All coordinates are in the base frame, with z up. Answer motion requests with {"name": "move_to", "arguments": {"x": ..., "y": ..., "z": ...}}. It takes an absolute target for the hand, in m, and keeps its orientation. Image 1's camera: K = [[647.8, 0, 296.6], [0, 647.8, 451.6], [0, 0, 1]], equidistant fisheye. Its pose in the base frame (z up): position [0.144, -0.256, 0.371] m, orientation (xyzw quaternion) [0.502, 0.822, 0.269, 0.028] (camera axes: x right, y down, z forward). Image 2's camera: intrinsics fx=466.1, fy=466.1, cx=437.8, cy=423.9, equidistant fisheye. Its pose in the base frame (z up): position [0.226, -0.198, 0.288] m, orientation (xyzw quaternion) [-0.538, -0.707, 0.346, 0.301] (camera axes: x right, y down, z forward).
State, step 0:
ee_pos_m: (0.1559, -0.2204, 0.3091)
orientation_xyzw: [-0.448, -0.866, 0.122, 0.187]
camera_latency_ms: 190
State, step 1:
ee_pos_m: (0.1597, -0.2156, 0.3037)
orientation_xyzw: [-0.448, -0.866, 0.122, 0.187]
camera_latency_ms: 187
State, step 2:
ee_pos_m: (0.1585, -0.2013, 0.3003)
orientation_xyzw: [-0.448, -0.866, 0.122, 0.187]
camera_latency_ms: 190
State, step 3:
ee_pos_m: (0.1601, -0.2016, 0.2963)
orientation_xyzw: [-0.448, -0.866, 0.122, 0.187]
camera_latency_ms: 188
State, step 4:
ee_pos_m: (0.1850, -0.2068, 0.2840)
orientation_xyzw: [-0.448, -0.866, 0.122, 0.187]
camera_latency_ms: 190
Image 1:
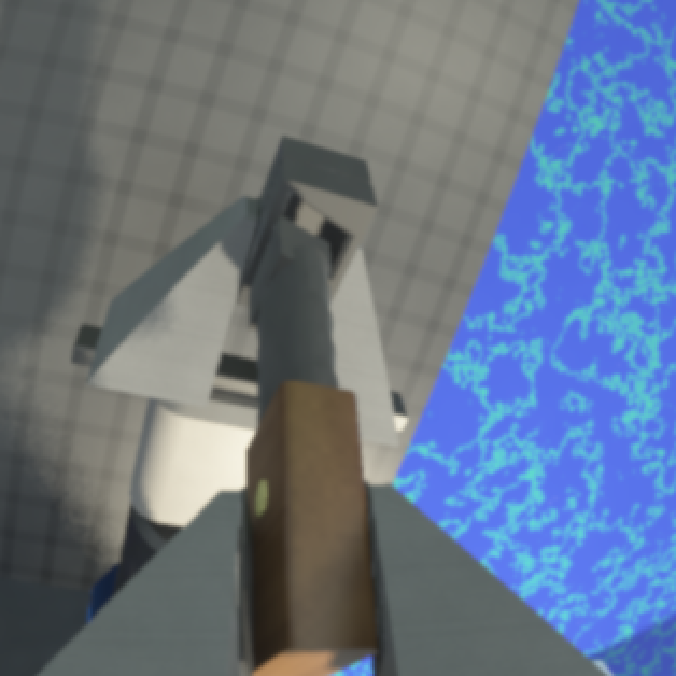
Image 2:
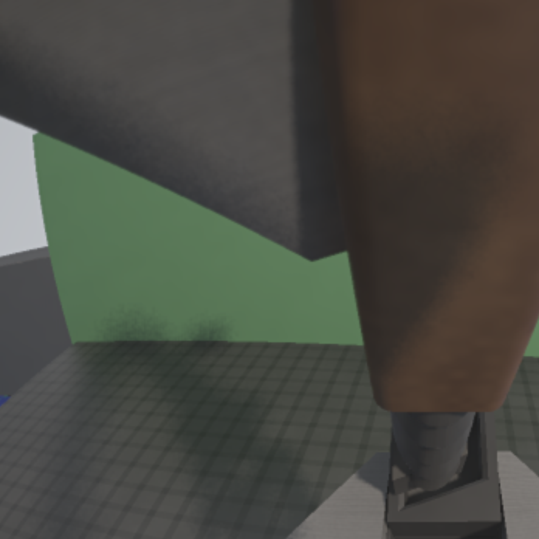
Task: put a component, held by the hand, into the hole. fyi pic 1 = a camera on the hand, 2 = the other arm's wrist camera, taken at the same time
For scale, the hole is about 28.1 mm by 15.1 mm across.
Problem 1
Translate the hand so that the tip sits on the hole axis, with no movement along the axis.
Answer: {"name": "move_to", "arguments": {"x": 0.1839, "y": -0.2040, "z": 0.2844}}
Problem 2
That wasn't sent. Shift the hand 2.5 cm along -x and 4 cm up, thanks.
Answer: {"name": "move_to", "arguments": {"x": 0.1600, "y": -0.2068, "z": 0.3240}}
